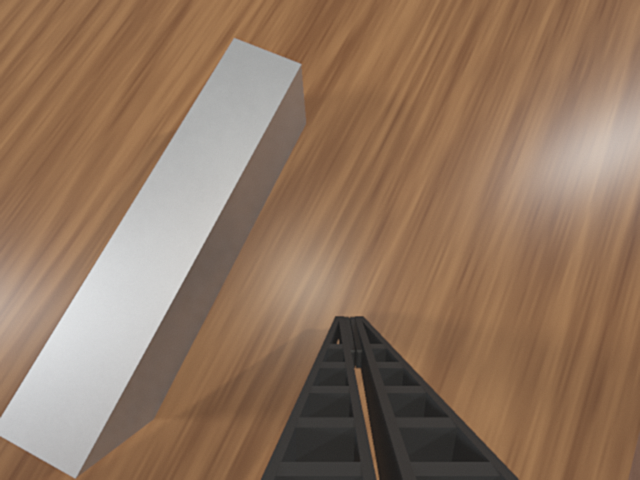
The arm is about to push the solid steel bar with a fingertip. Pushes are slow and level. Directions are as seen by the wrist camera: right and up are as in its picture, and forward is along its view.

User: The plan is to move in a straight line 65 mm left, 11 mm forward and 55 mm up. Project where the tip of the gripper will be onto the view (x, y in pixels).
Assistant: (178, 173)

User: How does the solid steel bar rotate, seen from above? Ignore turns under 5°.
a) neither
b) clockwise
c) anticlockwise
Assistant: c

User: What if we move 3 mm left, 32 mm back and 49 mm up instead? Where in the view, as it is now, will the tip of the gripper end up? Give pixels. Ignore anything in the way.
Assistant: (351, 153)
